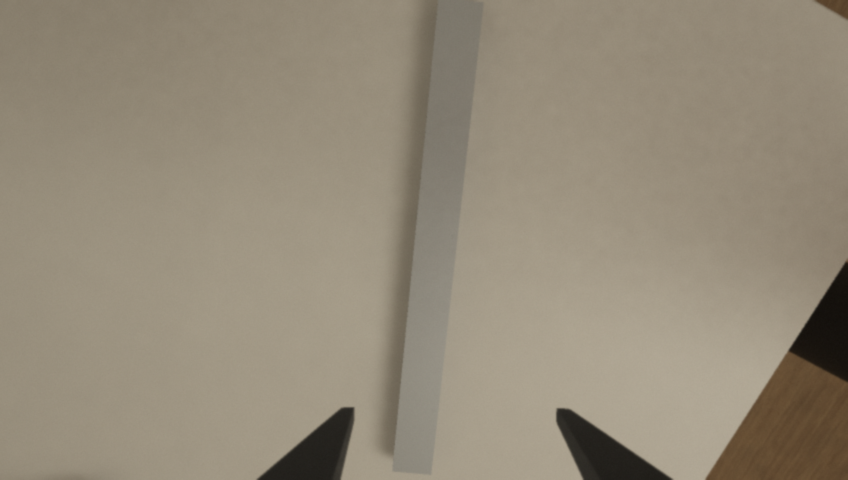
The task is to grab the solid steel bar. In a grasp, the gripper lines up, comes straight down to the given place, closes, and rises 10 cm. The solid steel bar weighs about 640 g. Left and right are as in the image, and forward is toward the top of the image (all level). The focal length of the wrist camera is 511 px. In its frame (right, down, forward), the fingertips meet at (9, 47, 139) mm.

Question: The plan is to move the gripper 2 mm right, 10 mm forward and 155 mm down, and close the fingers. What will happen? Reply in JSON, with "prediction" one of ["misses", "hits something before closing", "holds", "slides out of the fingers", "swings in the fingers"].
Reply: {"prediction": "holds"}

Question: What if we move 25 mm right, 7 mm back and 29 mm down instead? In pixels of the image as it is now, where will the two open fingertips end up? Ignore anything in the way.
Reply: (441, 388) and (607, 389)

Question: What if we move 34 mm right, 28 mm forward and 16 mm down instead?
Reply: (475, 298) and (661, 299)

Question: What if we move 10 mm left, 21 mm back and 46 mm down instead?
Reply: (343, 405) and (492, 406)

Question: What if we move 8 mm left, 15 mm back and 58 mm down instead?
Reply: (354, 375) and (496, 376)

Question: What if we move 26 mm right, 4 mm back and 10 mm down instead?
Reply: (448, 407) and (635, 409)

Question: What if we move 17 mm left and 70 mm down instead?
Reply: (335, 328) and (470, 329)

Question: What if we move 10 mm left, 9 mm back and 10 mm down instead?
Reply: (323, 425) and (510, 426)
